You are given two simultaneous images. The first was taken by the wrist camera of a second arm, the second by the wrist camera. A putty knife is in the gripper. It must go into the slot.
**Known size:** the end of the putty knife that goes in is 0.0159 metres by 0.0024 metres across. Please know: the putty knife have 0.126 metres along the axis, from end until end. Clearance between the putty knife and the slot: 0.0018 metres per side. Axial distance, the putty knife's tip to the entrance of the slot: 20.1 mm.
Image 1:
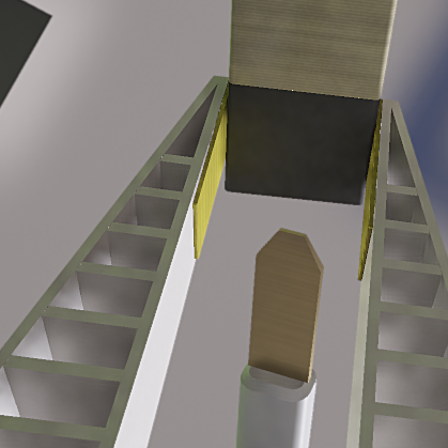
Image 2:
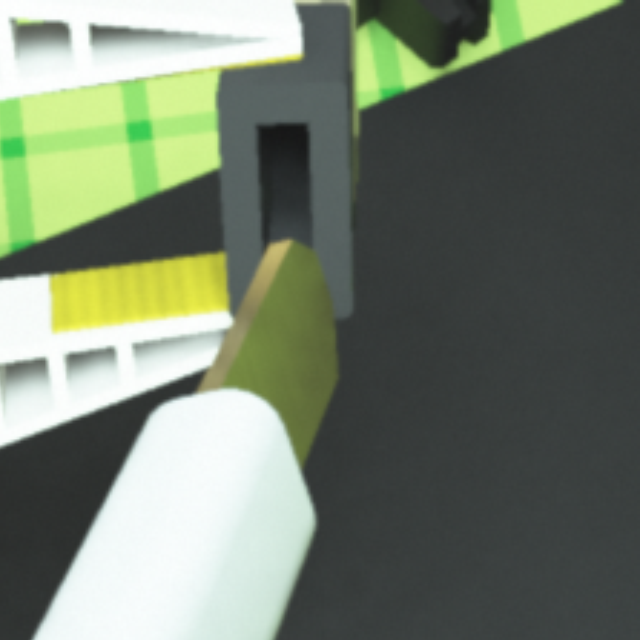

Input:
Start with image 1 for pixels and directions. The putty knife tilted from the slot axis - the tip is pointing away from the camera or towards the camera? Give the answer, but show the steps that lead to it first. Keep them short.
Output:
Tip at (292, 232)
50 mm back along its center line: (276, 396)
If it were straight, that would be at (278, 371)
The difference has a component of 27.0 px towards the camera
At about 3.25 px/mm, that's 27.0 / 3.25 = 8.3 mm
Its tail end leans asin(8.3 / 50) = 10° that way, so its tip points away from the camera
=> Away
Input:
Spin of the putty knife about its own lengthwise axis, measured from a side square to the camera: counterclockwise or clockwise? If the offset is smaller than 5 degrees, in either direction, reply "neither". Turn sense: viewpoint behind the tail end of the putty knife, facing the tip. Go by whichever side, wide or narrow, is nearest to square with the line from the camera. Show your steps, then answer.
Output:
Across its tip, its midline runs from (279, 228) to (305, 235)
Square to the camera, that would run from (279, 230) to (306, 233)
So it's rolled about 17° counterclockwise
=> Counterclockwise
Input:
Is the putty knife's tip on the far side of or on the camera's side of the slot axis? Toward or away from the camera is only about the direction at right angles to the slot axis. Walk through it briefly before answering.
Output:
Image 1: tip at (292, 232), slot at (296, 175)
Image 2: tip at (319, 279), slot at (285, 206)
Let g be the gap along the axis, d the offset away from image 1's camera, and s the offset to the right in image 1
s ≈ 0.4 mm
In image 1 it looks 12.8 mm out along the axis: 0.77 g - 0.63 d = 12.8
In image 2 it looks 4.3 mm across the axis (right is positive): 0.99 d - 0.11 s = 4.3
Solving: g = 20.2 mm, d = 4.4 mm
=> Far side
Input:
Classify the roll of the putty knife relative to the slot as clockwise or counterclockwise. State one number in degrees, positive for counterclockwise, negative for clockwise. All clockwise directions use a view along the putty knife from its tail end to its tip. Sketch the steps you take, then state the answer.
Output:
Across its tip, its midline runs from (279, 228) to (305, 235)
Matched to the slot, that would run from (279, 230) to (306, 233)
So it's rolled about 16° counterclockwise
=> 16
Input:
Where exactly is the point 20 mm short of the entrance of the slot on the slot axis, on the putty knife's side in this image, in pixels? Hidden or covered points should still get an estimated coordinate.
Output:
(289, 245)
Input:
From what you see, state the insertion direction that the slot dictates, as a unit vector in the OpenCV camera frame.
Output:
[0.12, -0.81, -0.58]
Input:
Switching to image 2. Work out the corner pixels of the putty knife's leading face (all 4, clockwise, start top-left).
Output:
(305, 253), (316, 251), (333, 304), (323, 306)
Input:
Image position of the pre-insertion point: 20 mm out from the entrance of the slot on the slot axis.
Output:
(279, 283)
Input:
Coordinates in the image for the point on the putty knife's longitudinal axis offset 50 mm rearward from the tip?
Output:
(213, 518)
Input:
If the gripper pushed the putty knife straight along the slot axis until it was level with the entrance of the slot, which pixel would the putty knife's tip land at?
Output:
(324, 201)
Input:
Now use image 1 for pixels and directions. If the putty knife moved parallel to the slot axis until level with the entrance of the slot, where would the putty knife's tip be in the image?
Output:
(299, 163)
